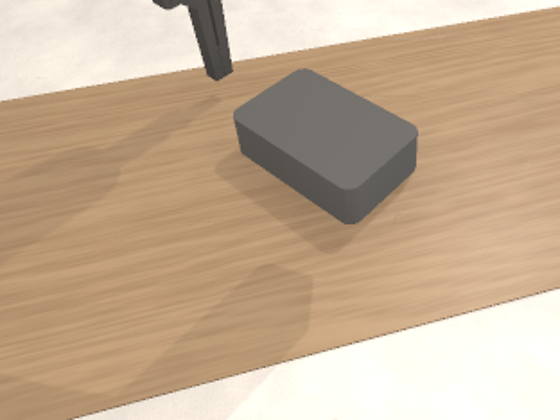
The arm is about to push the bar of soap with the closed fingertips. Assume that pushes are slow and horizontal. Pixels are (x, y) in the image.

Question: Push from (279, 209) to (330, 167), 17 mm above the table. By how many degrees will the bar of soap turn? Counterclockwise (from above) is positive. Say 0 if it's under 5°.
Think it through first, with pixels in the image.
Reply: In the image, it goes mostly right.
The center of mass is at (325, 139). Projected to the push's height, it's at (324, 133).
The push's line passes below the center of mass.
Pushing right, below the center of mass, turns it counterclockwise.
Answer: 13
